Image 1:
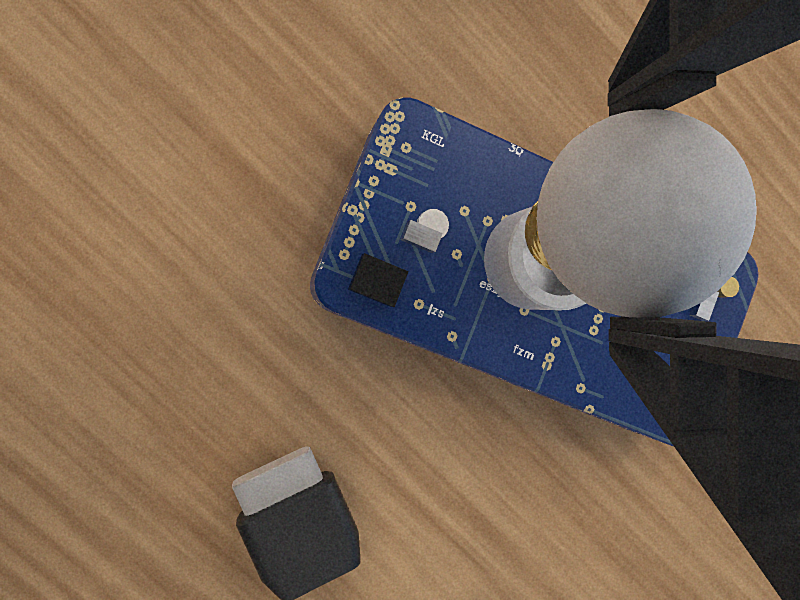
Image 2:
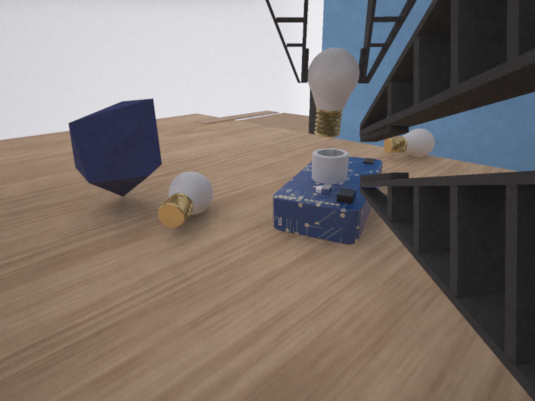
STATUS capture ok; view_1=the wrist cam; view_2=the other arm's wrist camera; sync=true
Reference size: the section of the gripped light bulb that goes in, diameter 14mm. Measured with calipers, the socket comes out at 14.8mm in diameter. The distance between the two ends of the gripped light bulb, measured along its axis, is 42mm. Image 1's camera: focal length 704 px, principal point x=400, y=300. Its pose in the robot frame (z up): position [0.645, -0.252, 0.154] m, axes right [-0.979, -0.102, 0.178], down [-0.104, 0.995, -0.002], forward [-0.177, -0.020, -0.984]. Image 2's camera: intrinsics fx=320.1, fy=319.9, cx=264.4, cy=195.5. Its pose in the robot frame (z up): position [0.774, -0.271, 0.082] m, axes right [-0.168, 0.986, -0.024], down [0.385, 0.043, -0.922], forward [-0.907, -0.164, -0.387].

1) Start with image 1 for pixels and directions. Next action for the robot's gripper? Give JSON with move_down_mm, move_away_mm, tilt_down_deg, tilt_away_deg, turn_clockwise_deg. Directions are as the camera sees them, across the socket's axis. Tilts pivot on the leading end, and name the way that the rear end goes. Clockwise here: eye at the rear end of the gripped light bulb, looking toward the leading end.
{"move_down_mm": 3.8, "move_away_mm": 3.9, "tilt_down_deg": -1, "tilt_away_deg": 6, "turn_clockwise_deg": 0}

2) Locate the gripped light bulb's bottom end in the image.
x=564, y=231

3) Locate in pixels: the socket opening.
x=562, y=254

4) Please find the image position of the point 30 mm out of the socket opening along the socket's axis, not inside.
x=649, y=240

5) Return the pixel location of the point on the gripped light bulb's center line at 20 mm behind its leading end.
x=611, y=221

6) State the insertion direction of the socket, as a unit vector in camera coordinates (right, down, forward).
[-0.18, 0.00, 0.98]

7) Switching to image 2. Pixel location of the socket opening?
x=330, y=152

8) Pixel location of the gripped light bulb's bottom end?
x=327, y=134

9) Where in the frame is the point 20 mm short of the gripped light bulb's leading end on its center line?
x=331, y=95

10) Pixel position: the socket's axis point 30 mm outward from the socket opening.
x=333, y=97

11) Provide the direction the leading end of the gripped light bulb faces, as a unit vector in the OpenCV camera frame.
[0.00, 0.88, 0.47]

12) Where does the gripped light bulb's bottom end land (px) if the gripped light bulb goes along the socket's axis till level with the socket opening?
x=326, y=154

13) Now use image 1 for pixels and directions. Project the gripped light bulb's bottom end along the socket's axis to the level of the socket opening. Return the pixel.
x=538, y=237
